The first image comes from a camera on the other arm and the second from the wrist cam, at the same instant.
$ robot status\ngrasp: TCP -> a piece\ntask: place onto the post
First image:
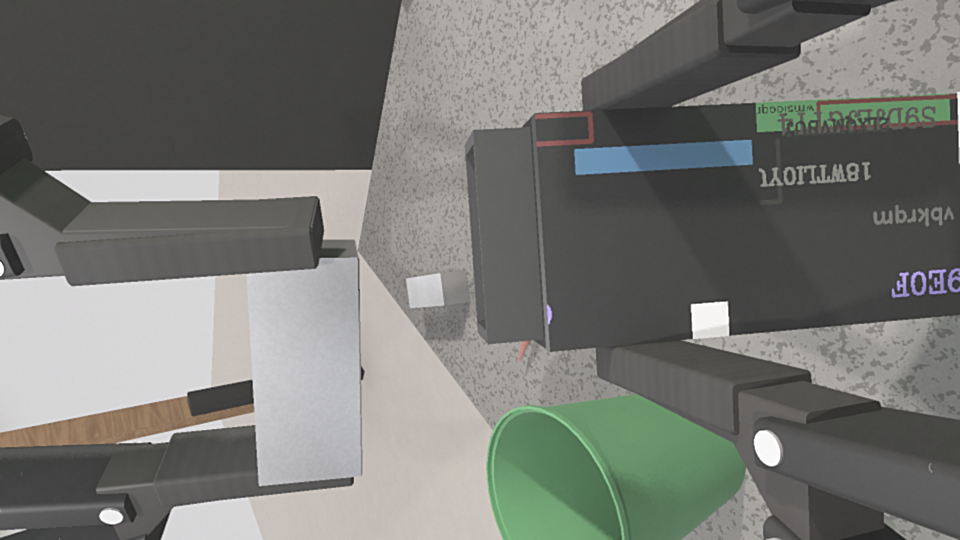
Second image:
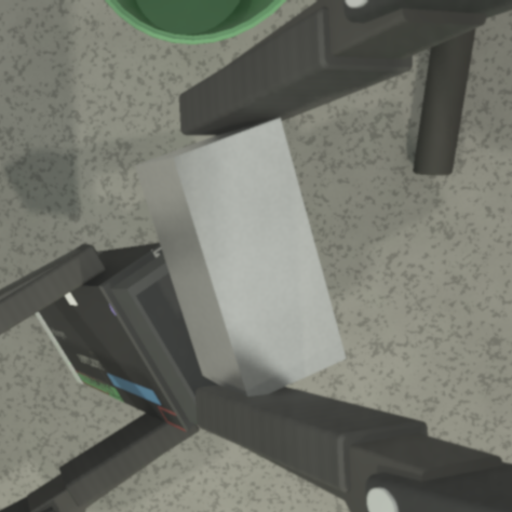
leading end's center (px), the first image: (358, 353)
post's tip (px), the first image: (475, 238)
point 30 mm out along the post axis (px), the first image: (331, 248)
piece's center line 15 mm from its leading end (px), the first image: (285, 357)
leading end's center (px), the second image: (213, 255)
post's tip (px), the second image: (196, 341)
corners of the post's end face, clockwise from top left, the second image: (127, 289), (182, 251), (261, 391), (210, 430)
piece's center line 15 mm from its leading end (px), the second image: (249, 261)
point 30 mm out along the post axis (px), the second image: (266, 354)
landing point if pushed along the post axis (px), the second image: (159, 260)
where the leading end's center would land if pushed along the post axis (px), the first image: (481, 342)
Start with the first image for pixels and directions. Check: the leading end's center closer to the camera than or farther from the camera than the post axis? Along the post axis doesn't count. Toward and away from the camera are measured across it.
farther
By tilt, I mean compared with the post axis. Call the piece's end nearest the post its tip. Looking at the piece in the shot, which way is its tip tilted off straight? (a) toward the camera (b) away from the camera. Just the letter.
b
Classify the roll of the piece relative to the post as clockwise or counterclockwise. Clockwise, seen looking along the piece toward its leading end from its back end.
clockwise
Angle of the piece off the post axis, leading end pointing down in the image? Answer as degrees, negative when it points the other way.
+3
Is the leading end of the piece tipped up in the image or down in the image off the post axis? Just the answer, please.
down
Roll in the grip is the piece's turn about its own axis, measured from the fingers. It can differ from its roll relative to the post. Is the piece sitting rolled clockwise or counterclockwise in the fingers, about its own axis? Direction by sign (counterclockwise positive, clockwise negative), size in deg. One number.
+18
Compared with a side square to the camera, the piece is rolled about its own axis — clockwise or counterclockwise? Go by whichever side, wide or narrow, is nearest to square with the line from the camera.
clockwise
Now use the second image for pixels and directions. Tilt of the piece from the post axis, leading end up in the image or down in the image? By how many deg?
6° up
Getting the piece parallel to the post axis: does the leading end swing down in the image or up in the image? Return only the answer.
down
